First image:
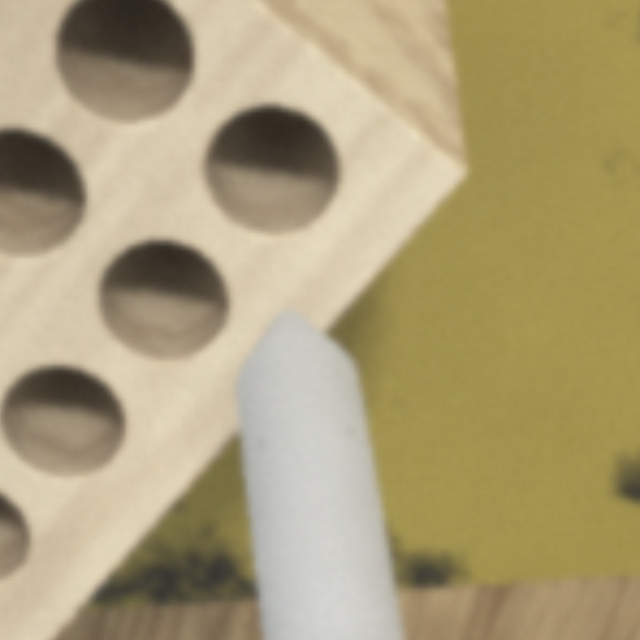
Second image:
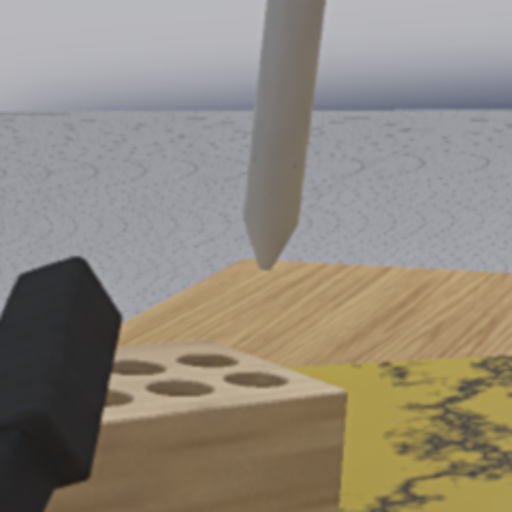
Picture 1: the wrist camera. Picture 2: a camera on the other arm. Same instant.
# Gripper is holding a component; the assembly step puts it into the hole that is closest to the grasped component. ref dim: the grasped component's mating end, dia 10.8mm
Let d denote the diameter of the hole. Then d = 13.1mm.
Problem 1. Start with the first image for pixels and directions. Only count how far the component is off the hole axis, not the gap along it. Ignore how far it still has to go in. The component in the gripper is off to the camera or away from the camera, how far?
Away from the camera, 4.6 mm.

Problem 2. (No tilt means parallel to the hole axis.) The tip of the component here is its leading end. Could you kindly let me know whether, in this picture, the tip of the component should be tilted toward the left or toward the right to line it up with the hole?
The tip should be tilted toward the right.

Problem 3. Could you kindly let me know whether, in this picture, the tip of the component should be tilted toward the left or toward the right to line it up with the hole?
The tip should be tilted toward the right.

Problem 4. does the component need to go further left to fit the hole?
yes

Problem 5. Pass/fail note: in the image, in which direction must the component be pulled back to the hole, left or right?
Left

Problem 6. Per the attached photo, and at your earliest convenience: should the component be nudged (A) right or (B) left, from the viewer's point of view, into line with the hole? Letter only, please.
B

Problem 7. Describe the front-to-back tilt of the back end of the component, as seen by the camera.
Leaning away from the camera

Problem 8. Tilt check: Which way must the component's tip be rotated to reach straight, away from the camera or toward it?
The tip must be rotated 10° away from the camera.

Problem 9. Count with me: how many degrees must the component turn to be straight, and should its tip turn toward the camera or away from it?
10 degrees, away from the camera.
